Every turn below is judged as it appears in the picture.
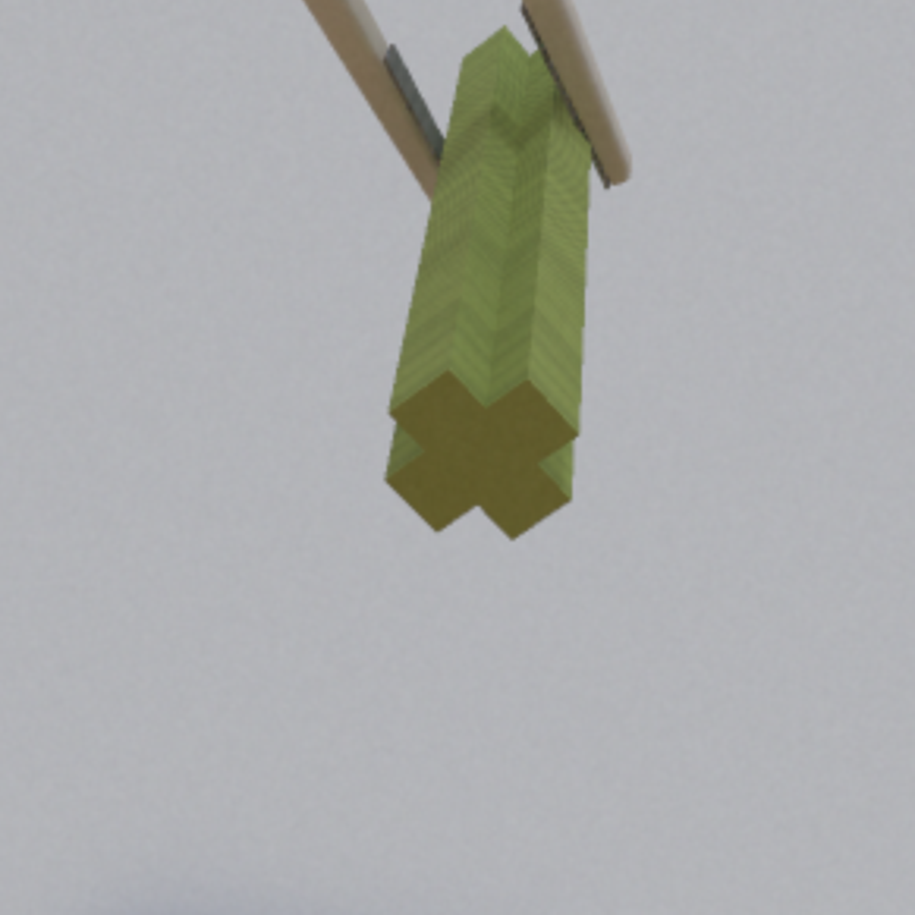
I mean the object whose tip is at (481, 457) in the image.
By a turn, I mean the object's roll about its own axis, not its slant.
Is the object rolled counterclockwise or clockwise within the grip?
counterclockwise
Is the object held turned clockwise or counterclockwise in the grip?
counterclockwise
